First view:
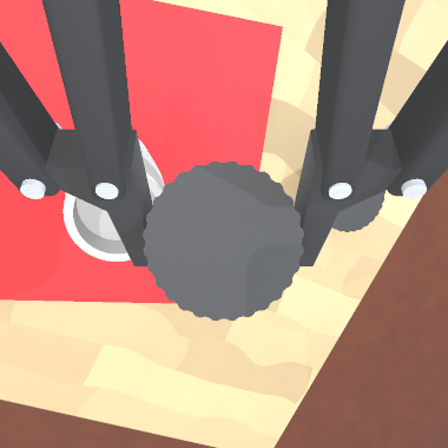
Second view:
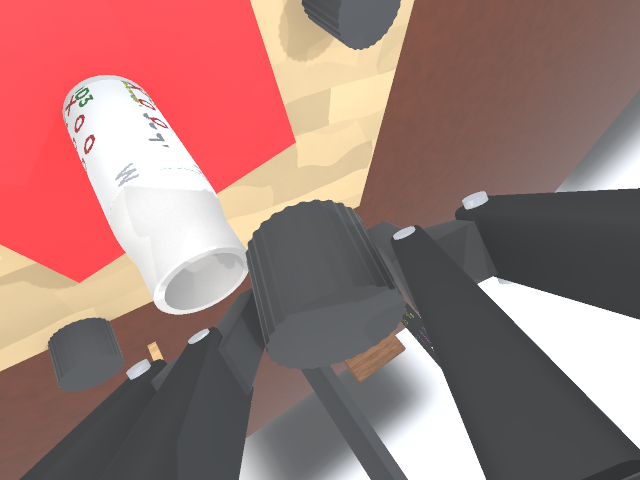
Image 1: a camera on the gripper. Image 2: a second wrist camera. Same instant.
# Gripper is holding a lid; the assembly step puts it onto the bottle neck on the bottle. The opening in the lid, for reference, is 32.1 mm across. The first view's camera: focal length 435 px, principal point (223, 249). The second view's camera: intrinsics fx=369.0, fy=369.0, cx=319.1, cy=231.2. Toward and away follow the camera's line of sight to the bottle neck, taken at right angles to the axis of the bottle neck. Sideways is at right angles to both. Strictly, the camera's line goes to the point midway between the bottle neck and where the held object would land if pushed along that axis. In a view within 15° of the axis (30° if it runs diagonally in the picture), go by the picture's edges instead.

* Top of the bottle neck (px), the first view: (117, 214)
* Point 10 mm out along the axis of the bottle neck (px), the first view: (117, 224)
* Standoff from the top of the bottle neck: 9.6 mm
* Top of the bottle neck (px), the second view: (206, 282)
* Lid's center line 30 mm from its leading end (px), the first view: (223, 242)
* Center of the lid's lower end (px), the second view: (306, 246)
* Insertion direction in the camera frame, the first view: [-0.23, -0.33, 0.91]
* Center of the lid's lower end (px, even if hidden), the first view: (223, 232)
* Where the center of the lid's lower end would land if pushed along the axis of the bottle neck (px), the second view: (290, 225)
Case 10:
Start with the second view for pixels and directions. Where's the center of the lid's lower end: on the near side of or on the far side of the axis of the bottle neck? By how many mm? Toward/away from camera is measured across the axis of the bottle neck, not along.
Near side, 0.5 mm
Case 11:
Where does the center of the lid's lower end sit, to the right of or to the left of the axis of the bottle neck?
Right
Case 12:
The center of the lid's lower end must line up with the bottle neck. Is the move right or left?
Left
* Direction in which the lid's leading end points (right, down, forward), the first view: [0.00, -0.11, 0.99]
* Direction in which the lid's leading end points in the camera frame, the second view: [-0.29, -0.69, 0.66]
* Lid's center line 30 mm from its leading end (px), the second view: (338, 331)
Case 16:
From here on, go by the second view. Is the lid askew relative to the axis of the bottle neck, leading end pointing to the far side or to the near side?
Far side
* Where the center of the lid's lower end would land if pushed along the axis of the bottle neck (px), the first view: (216, 223)
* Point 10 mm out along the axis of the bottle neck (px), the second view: (220, 307)
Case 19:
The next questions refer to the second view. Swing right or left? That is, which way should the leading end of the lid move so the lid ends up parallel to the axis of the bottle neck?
Left
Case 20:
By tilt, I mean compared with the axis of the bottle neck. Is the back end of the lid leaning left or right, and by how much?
Left, 15°
